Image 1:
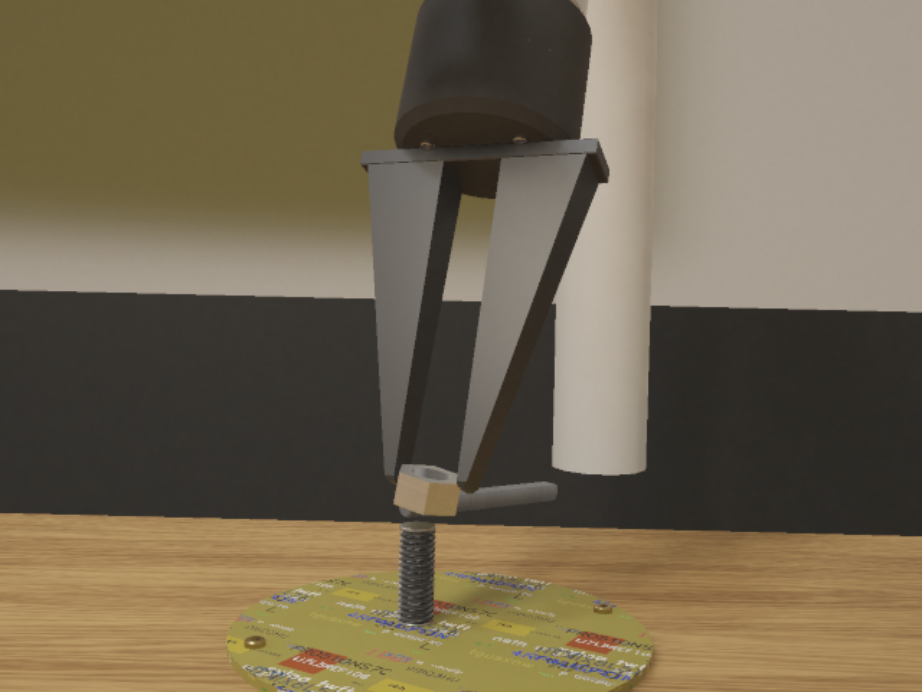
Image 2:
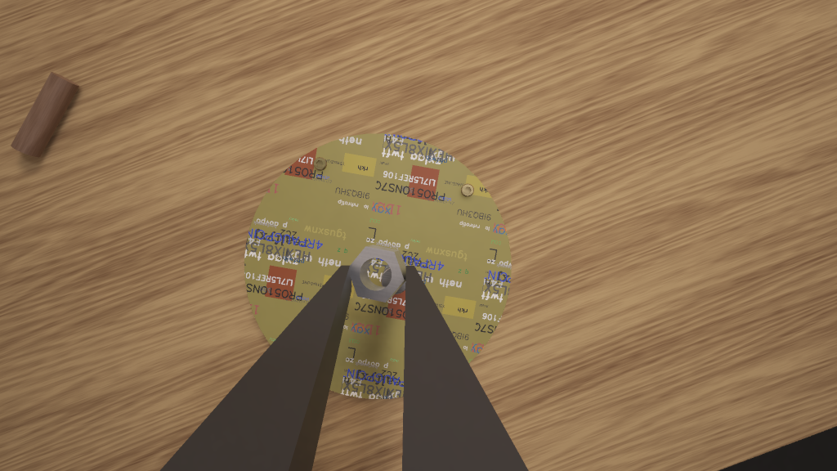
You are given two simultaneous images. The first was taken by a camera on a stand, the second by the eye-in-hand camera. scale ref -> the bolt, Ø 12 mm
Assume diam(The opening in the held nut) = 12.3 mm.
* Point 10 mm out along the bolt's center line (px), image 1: [418, 493]
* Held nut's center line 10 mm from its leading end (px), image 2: [375, 274]
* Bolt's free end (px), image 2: [394, 280]
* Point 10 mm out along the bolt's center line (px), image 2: [393, 284]
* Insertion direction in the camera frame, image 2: [-0.01, -0.04, 1.00]
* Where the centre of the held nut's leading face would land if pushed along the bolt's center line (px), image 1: [424, 530]
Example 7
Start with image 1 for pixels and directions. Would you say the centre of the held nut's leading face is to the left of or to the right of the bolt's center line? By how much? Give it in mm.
Right, 2.3 mm
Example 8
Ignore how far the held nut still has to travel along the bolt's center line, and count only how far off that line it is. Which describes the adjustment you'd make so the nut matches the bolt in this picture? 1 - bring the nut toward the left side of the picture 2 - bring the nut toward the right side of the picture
1
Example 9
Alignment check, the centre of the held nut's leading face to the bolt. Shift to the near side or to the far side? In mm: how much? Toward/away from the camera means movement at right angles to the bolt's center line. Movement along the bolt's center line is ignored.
Far side, 6.5 mm
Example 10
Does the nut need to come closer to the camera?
No.
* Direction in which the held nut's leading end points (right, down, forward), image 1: [-0.19, 0.98, 0.11]
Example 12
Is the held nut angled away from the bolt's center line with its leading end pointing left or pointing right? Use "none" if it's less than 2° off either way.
Left
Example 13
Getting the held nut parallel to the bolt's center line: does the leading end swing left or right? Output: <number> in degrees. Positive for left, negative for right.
-9
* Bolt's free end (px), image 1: [417, 525]
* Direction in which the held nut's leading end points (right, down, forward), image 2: [0.16, -0.03, 0.99]
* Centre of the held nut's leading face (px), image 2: [382, 271]
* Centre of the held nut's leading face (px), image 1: [425, 505]
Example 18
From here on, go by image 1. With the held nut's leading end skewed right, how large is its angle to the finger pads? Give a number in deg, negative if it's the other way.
-11
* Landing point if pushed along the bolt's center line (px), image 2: [383, 268]
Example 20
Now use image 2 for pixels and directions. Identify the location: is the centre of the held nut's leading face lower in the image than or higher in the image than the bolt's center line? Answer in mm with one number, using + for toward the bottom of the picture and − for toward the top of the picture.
-5.1
